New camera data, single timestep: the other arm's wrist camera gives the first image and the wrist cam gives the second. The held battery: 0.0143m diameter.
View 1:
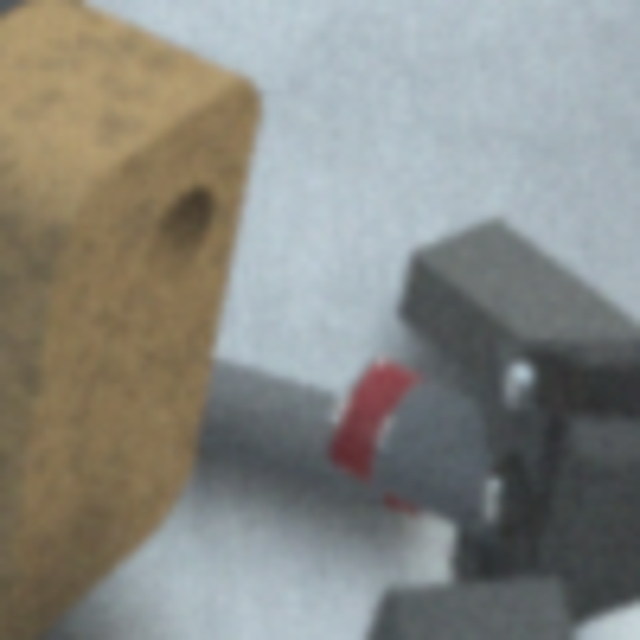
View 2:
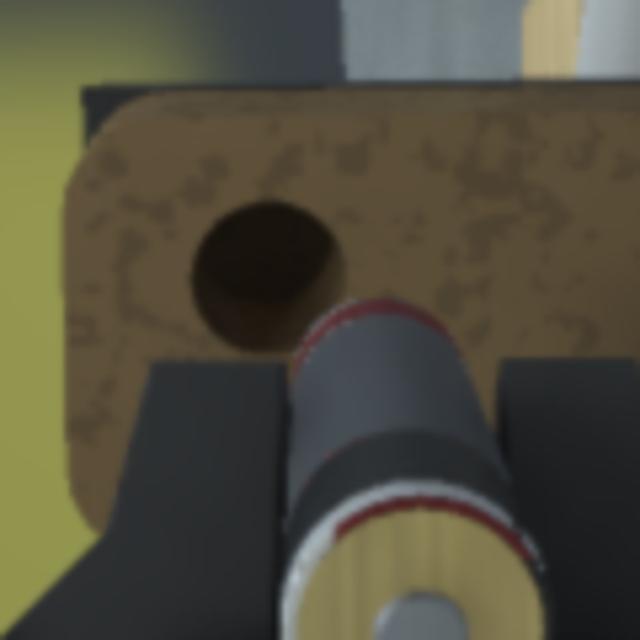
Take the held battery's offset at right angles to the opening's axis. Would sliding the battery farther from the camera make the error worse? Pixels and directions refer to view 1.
Yes

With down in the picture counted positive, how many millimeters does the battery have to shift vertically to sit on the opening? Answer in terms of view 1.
-8.4 mm
